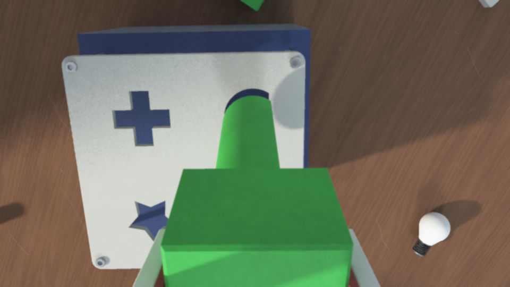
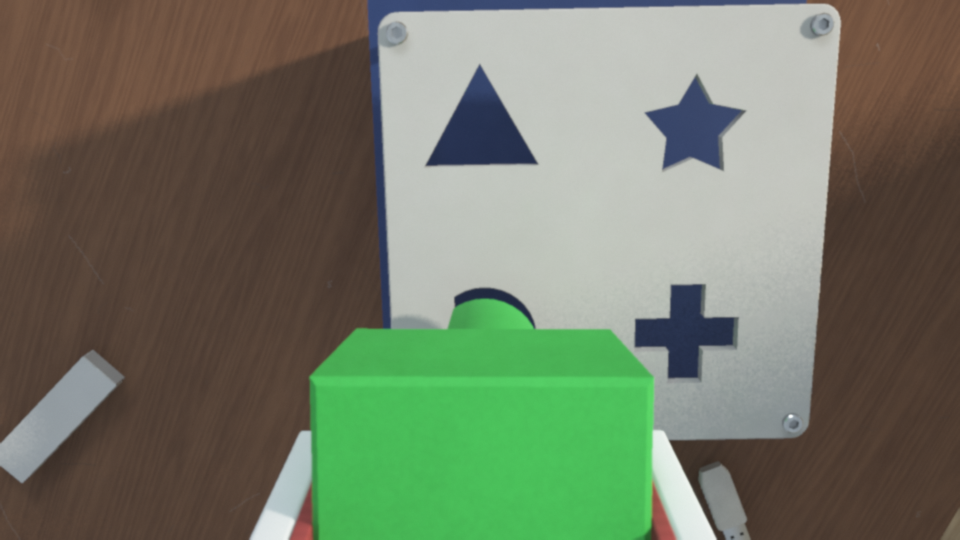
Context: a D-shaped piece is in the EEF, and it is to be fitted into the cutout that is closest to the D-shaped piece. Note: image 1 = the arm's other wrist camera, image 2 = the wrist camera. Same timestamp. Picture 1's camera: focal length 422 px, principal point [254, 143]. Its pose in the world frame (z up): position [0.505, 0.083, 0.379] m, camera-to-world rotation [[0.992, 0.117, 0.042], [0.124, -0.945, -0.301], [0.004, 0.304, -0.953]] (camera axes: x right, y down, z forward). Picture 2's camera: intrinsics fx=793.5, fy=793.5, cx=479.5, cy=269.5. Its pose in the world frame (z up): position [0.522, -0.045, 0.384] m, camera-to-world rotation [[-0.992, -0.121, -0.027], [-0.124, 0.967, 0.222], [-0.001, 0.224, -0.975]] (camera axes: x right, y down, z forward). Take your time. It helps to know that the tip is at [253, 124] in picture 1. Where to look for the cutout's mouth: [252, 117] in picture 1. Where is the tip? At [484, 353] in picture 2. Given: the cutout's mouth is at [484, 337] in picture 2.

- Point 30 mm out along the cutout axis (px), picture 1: [252, 132]
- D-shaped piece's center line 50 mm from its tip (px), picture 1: [254, 172]
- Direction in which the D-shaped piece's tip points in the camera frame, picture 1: [-0.01, -0.43, 0.90]
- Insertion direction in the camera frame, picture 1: [0.00, -0.30, 0.95]
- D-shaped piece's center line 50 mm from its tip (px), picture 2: [483, 398]
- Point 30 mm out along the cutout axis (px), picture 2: [485, 373]
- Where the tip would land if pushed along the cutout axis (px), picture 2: [484, 337]
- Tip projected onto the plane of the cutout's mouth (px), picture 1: [253, 117]
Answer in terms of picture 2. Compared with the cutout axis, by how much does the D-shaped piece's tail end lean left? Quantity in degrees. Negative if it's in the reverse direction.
0
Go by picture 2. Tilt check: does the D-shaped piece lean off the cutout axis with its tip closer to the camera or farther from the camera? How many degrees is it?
Farther, 7°
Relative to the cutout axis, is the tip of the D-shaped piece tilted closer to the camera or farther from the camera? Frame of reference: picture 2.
Farther
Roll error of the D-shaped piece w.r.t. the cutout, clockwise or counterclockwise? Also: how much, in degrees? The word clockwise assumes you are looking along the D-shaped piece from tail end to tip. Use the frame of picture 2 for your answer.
Clockwise, 1°
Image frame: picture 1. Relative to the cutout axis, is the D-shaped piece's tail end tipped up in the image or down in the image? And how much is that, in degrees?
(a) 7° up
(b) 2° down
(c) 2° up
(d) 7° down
d
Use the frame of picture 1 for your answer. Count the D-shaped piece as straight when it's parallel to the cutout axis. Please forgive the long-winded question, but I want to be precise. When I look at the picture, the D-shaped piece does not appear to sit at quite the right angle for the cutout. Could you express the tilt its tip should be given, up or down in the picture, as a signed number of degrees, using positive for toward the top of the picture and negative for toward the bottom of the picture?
-7°
